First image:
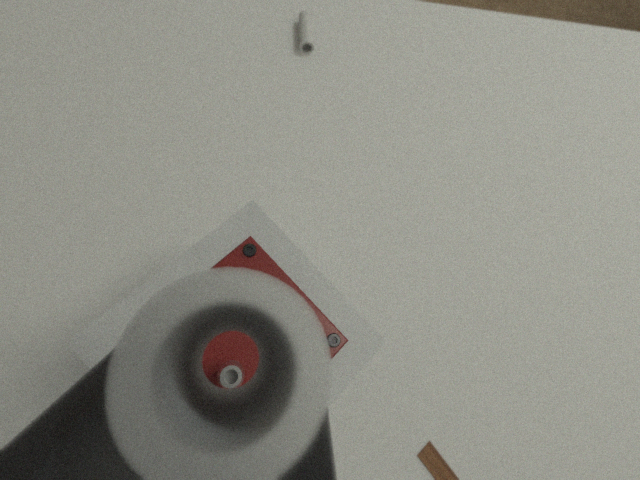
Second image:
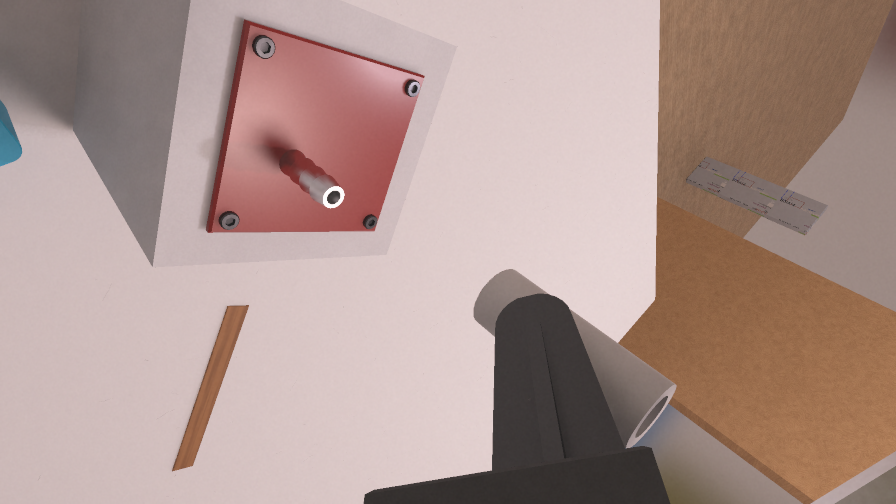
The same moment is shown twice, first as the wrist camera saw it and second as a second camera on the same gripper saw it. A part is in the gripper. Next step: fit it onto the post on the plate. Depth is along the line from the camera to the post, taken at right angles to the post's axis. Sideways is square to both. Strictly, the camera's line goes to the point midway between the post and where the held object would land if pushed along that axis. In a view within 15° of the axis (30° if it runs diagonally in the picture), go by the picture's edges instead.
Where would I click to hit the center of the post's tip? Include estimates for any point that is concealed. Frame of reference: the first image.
(230, 376)
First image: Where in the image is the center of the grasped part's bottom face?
(231, 359)
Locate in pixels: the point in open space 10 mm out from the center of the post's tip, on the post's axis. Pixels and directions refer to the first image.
(230, 378)
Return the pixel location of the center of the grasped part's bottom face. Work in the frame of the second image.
(496, 295)
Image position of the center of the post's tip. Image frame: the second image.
(333, 197)
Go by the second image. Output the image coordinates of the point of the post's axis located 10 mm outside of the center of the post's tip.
(350, 211)
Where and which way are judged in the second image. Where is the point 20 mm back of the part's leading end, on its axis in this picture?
(560, 346)
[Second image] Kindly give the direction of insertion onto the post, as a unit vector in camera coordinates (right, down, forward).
[-0.65, -0.50, 0.58]
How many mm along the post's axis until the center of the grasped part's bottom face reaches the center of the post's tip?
65 mm
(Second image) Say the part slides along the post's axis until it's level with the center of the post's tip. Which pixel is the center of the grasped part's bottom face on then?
(351, 183)
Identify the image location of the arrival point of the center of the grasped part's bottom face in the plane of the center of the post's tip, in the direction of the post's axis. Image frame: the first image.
(232, 354)
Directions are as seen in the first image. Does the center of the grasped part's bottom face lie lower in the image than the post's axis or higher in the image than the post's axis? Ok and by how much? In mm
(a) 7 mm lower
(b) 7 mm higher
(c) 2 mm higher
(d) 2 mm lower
b
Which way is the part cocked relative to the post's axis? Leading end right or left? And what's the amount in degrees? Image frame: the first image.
0°
